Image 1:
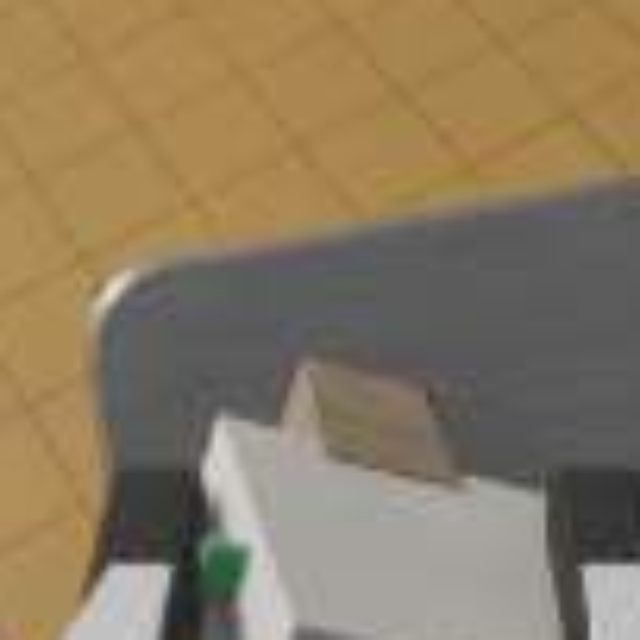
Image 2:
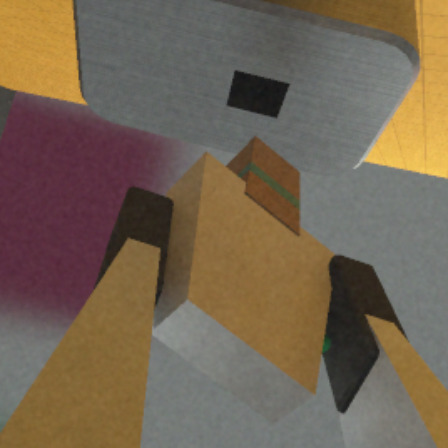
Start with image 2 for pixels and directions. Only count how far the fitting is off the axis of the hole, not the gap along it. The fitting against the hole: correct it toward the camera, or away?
toward the camera
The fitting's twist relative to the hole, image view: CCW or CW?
CW
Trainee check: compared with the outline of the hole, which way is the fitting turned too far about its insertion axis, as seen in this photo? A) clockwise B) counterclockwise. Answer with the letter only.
A
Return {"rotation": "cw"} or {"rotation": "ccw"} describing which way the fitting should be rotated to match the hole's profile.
{"rotation": "ccw"}
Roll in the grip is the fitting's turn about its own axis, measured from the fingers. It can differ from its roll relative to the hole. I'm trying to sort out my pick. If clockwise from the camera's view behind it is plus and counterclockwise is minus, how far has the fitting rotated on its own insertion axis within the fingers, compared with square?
18°
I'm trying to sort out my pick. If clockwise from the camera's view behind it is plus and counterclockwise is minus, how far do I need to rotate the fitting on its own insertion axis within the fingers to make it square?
-18°
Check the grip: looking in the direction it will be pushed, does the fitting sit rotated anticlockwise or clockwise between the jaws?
It sits rotated clockwise between the jaws.
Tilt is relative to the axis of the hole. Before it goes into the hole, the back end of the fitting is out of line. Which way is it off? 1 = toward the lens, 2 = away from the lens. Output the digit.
1
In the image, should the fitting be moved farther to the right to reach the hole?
No
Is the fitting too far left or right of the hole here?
right
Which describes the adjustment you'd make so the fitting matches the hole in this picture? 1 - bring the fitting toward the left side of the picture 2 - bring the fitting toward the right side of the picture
1
